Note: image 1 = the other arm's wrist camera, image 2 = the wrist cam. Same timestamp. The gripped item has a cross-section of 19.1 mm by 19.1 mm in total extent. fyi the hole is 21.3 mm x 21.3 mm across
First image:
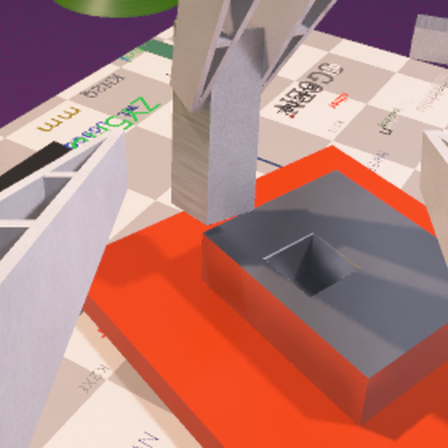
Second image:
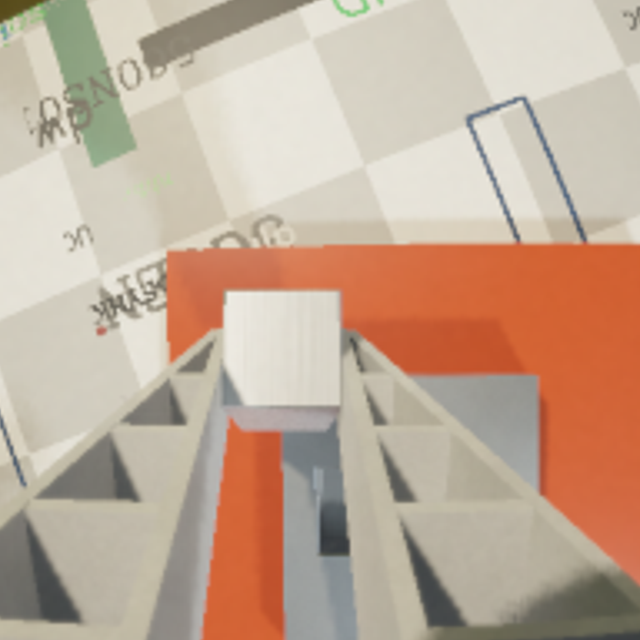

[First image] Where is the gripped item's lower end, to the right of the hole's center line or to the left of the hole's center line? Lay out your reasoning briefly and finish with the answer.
Tip at [212, 207], hole at [311, 263]
Gap along the axis ≈ 11.0 mm
Pushed straight in, it lands at [211, 233]
Its miss has a component of 102.1 px to the left
Scale that way ≈ 3.07 px/mm
Offset = 102.1 / 3.07 = 33.3 mm
So: Left

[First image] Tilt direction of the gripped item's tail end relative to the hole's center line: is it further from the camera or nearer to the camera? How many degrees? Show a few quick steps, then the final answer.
If it were straight, the gripped item would be seen about 52° from end-on
It's seen about 64° from end-on
Its tail end leans 64 - 52 = 12° further from the camera, so its tip points nearer to the camera
So: Further, 12°

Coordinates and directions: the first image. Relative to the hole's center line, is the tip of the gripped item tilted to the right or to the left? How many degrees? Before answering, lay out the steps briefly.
Tip at [212, 207]
30 mm back along its center line: [215, 120]
If it were straight, that would be at [214, 129]
The difference has a component of 1.0 px to the left
At about 3.27 px/mm, that's 1.0 / 3.27 = 0.3 mm
Its tail end leans asin(0.3 / 30) = 1° that way, so its tip points to the right
So: Right, 1°

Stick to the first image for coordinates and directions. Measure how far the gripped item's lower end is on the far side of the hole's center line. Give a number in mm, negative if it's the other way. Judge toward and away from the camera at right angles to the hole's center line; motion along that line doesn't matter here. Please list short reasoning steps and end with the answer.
Tip at [212, 207], hole at [311, 263]
Gap along the axis ≈ 11.0 mm
Pushed straight in, it lands at [211, 233]
Its miss has a component of 22.5 px further from the camera
Scale that way ≈ 2.03 px/mm
Offset = 22.5 / 2.03 = 11.1 mm
So: 11.1

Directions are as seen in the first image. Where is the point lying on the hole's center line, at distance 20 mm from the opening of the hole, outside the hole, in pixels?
[317, 214]

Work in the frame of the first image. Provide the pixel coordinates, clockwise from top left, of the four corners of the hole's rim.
[264, 258], [313, 233], [358, 268], [310, 296]

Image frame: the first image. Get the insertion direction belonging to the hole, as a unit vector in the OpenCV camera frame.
[-0.07, 0.84, 0.54]

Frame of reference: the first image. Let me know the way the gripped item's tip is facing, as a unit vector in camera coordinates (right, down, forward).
[-0.06, 0.93, 0.36]

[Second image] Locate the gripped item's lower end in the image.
[284, 389]

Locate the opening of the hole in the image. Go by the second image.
[361, 512]

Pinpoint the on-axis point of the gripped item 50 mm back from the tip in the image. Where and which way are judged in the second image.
[282, 357]

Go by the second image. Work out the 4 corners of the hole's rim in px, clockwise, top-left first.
[317, 469], [405, 469], [404, 555], [317, 554]

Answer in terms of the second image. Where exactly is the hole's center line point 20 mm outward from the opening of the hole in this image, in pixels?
[356, 530]

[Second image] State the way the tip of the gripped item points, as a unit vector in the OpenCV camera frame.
[0.00, 0.17, 0.99]

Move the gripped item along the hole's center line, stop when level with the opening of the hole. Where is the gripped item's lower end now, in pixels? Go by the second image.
[290, 387]

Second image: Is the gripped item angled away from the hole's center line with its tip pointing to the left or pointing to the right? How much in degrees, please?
Left, 7°

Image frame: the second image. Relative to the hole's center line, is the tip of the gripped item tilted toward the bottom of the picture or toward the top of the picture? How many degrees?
Down, 9°

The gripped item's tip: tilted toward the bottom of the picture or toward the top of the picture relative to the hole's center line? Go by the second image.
Down
